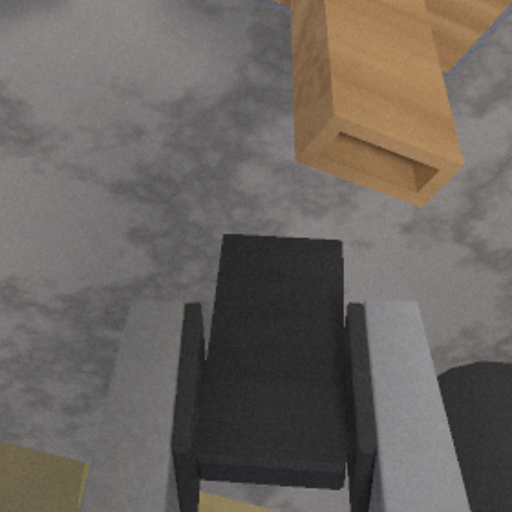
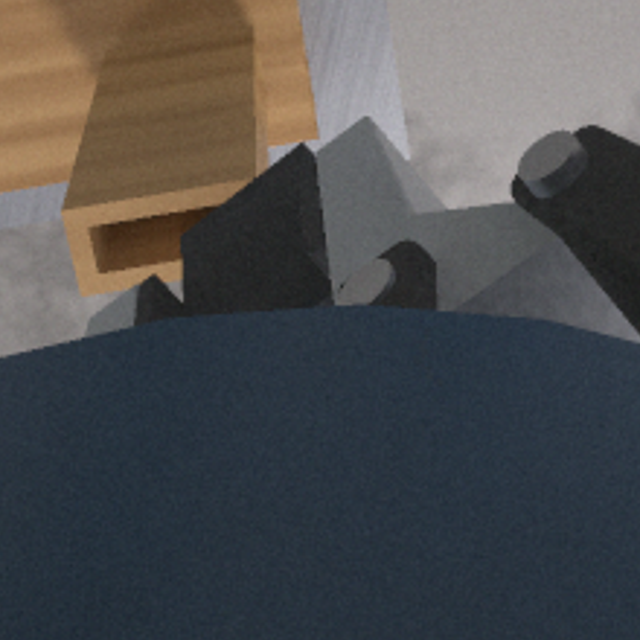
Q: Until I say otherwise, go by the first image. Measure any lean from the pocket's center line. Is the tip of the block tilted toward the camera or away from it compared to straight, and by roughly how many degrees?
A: Away from the camera, 2.2°

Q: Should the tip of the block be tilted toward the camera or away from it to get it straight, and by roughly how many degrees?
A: Toward the camera, 2.2°

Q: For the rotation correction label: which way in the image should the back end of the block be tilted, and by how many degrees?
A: Right, 3.3°

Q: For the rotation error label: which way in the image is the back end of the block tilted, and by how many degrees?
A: Left, 3.3°

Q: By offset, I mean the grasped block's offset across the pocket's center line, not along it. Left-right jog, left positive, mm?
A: -14.5 mm

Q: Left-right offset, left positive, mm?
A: 14.5 mm

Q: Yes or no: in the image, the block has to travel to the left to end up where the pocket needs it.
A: No

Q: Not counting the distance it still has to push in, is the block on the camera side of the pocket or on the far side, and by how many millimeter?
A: On the far side, 0.9 mm.

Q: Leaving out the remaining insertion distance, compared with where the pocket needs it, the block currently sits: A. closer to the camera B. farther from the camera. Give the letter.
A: B

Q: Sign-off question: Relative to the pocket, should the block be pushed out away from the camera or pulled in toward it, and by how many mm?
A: In toward the camera, 0.9 mm

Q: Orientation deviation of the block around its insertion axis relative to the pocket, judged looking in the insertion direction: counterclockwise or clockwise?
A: counterclockwise
